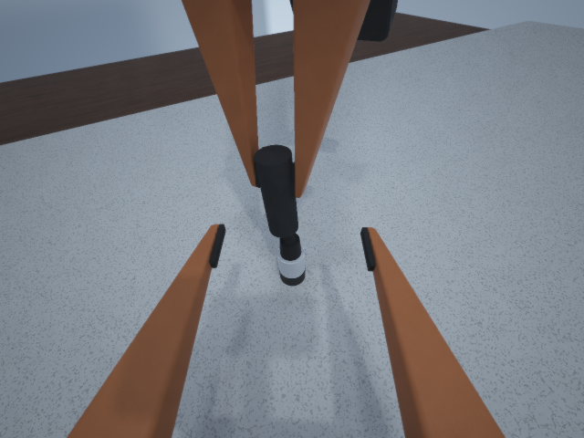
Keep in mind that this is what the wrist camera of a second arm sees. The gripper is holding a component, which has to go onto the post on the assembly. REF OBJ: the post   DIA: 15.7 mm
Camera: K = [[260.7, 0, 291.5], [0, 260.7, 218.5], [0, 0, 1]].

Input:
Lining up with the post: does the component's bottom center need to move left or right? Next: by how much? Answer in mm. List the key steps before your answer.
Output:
Bottom at (283, 227), post at (288, 230)
Gap along the axis ≈ 3.8 mm
Pushed straight on, it lands at (284, 230)
Its miss has a component of 4.6 px left
Scale that way ≈ 1.5 px/mm
Offset = 4.6 / 1.5 = 3.1 mm
=> right, 3.1 mm
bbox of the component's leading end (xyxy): [269, 216, 298, 238]
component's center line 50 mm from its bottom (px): (273, 161)
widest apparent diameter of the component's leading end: 29 px
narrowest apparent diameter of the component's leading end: 21 px
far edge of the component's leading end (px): (282, 216)
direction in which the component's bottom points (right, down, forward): [0.08, 0.70, 0.71]
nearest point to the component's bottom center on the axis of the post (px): (288, 226)
